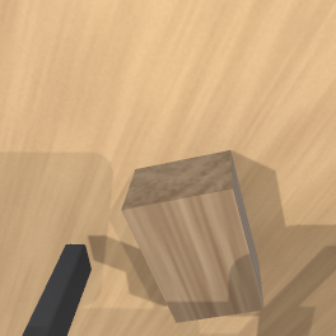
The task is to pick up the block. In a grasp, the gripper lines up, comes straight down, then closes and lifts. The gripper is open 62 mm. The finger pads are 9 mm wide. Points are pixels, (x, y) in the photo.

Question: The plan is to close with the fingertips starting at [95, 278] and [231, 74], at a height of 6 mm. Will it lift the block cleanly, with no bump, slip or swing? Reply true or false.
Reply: false
